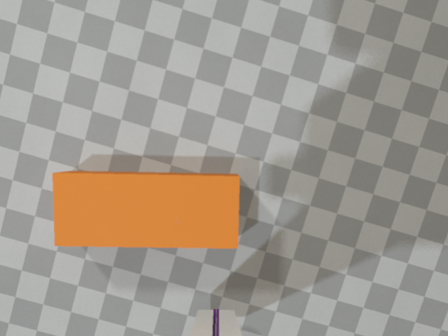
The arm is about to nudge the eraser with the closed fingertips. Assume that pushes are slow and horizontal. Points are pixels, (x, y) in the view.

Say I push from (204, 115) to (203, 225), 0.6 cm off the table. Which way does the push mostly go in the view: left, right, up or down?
down

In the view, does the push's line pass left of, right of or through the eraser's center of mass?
Right of it

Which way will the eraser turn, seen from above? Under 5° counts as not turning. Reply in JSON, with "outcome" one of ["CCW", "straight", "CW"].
{"outcome": "CW"}
